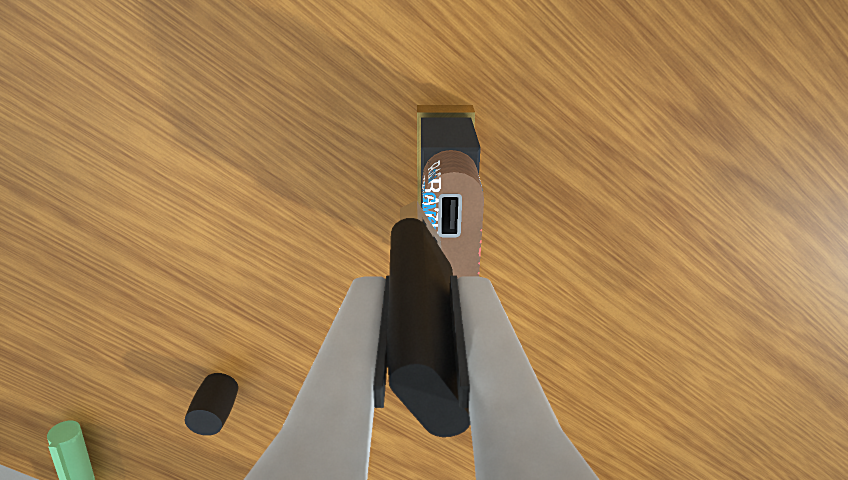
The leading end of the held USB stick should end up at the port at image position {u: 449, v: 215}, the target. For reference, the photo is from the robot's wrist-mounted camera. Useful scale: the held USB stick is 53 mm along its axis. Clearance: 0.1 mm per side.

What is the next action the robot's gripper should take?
Tilt the held USB stick's back end 3° towards the camera, pivoting on its tip. Twist it 29° clockwise, as seen from its back end. Move the held USB stick 7.8 mm right and 12.7 mm away from the camera. Then slide it straight in.
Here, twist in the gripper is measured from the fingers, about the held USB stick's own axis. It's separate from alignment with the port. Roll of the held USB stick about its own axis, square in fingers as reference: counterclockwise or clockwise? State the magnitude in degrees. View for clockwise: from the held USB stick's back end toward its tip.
counterclockwise, 29°
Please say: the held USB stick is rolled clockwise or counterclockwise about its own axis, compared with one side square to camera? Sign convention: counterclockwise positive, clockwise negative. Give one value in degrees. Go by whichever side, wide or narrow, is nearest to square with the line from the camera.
+26
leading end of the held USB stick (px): (420, 223)
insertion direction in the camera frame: [0.00, -0.49, 0.87]
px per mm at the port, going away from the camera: 3.0
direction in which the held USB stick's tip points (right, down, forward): [-0.03, -0.53, 0.85]
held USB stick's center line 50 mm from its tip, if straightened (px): (420, 375)
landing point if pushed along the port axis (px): (420, 177)
